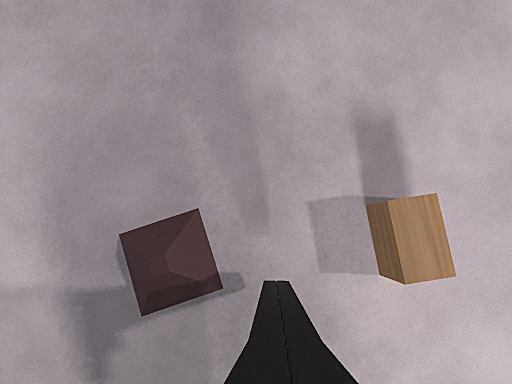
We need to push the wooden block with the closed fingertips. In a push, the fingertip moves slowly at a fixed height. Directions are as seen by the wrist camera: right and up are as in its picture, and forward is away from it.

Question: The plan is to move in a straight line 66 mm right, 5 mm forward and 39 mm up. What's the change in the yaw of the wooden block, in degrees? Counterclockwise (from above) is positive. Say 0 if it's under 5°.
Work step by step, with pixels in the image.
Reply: The push goes from (275, 288) to (404, 209).
In the image, it goes mostly right.
The center of mass is at (405, 237). Projected to the push's height, it's at (410, 237).
The push's line passes above the center of mass.
Pushing right, above the center of mass, turns it clockwise.
Answer: -33

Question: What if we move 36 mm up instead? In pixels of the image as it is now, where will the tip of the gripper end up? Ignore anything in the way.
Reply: (275, 214)

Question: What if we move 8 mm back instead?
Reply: (277, 293)

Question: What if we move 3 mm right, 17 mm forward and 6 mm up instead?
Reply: (280, 267)
